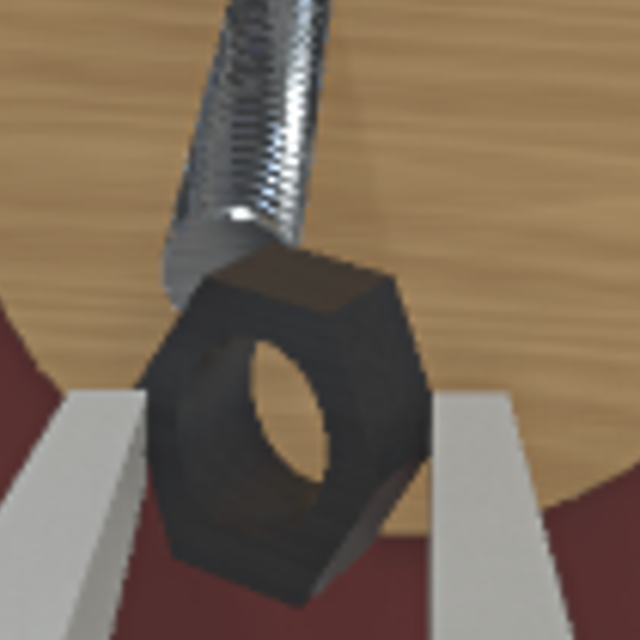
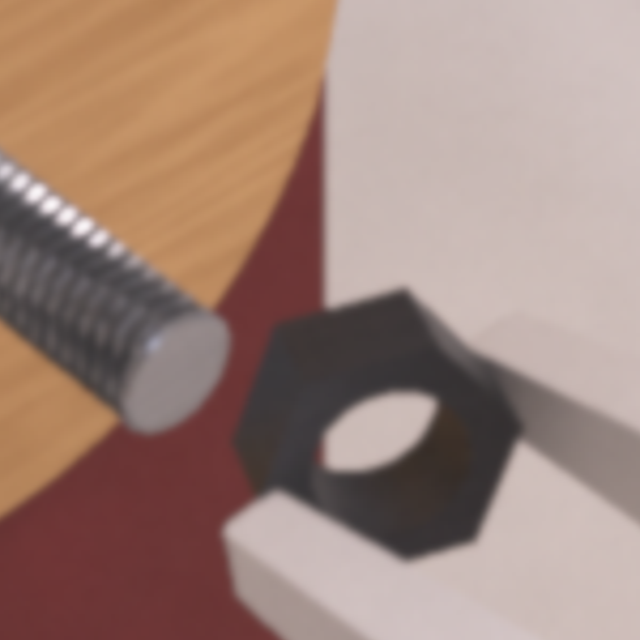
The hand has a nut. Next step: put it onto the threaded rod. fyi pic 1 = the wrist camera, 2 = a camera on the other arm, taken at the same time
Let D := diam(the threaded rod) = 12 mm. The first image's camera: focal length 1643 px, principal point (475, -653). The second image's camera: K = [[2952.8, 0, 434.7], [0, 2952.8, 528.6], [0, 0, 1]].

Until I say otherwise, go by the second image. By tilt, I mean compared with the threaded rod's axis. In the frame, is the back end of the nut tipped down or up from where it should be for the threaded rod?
down

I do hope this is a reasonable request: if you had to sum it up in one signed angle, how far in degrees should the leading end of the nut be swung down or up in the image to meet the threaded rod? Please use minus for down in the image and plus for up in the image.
-15°

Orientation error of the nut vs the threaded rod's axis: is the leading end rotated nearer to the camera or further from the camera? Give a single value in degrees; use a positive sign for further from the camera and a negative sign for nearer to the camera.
30

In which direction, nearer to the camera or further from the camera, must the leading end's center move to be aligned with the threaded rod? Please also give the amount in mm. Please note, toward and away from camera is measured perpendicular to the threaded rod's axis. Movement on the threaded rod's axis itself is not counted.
5 mm nearer
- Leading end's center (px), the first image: (321, 388)
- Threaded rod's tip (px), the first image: (227, 273)
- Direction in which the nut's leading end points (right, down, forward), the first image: [0.44, 0.21, 0.88]
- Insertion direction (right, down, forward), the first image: [-0.02, -0.11, 0.99]
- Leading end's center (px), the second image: (360, 401)
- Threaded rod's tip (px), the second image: (178, 375)
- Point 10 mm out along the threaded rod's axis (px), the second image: (261, 440)
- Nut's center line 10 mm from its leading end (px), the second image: (391, 464)
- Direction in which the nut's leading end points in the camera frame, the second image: [-0.27, -0.53, 0.81]
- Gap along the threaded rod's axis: 12 mm
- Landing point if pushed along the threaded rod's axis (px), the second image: (259, 325)
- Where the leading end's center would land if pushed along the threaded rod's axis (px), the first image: (332, 284)

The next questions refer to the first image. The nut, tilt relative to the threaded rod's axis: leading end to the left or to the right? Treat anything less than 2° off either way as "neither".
Right

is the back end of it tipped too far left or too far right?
left

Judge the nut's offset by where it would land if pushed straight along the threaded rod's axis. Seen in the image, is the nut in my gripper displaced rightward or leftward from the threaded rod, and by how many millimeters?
Rightward, 9 mm

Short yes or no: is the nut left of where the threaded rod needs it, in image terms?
No
